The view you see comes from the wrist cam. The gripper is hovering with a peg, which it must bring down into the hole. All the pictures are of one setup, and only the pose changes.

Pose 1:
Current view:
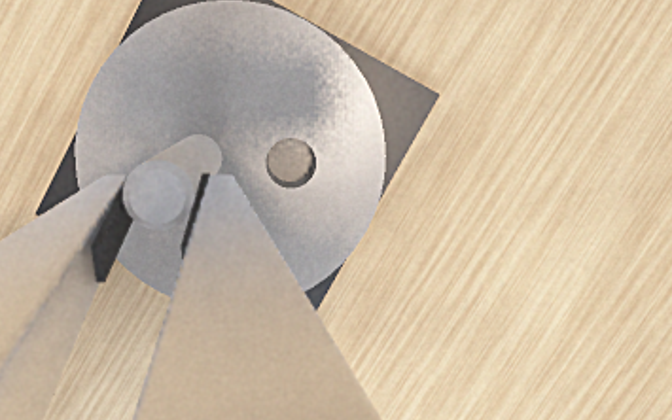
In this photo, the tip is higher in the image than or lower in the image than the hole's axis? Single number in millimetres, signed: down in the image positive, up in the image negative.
-1.8
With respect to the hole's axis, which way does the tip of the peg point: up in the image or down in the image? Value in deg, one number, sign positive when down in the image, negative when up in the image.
-1
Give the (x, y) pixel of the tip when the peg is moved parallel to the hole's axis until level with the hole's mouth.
[199, 156]

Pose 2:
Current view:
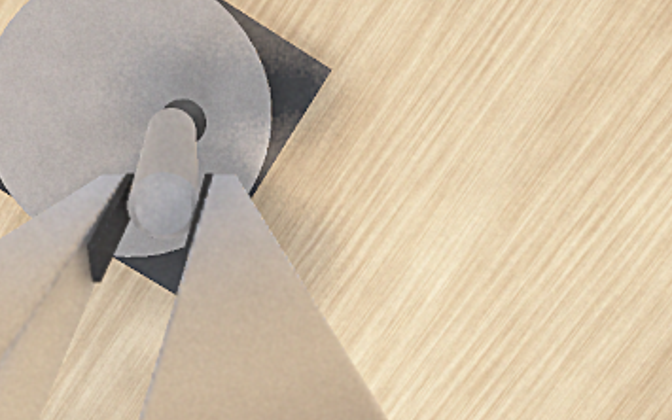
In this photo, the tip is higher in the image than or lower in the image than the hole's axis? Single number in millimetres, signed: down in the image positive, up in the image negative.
+1.5
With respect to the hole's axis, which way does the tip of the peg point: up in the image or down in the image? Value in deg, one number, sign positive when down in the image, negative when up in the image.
-9
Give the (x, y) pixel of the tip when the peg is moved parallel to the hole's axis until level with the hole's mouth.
[182, 127]
